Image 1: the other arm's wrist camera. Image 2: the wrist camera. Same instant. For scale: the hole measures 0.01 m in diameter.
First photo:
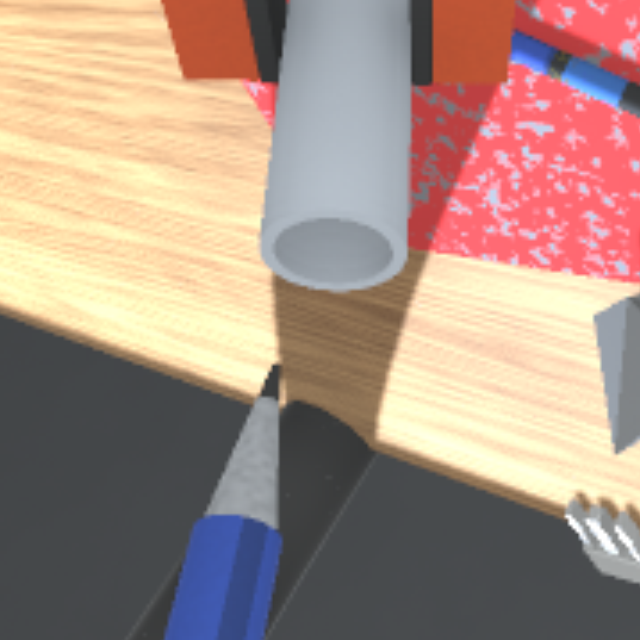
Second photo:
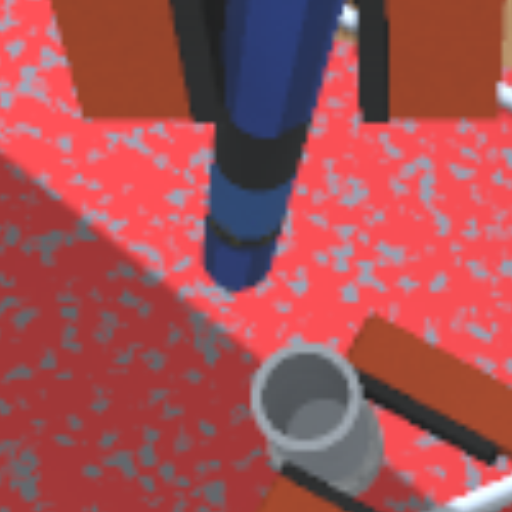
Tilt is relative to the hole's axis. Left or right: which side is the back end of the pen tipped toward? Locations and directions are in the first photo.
Left
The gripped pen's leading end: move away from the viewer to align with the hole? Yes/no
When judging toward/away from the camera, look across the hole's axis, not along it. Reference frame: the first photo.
no
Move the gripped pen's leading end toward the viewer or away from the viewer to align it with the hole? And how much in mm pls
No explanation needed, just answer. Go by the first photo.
13 mm toward
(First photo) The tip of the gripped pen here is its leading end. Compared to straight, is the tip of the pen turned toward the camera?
No
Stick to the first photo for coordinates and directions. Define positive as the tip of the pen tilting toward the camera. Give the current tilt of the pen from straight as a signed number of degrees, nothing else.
-7
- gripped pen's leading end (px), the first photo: (276, 364)
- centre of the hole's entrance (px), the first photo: (333, 252)
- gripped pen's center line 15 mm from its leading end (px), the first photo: (241, 517)
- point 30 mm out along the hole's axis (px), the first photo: (305, 625)
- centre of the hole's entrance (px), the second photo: (305, 396)
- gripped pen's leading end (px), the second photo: (231, 292)
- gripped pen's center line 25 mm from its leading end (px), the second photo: (241, 235)
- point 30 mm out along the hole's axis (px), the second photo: (283, 349)
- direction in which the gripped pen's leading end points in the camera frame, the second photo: [-0.16, 0.25, 0.95]
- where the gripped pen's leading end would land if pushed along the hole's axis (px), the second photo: (235, 299)
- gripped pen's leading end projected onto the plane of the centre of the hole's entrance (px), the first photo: (280, 326)
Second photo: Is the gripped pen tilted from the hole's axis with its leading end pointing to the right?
no
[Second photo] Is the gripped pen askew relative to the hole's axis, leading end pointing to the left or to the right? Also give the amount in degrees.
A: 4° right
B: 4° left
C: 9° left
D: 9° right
C
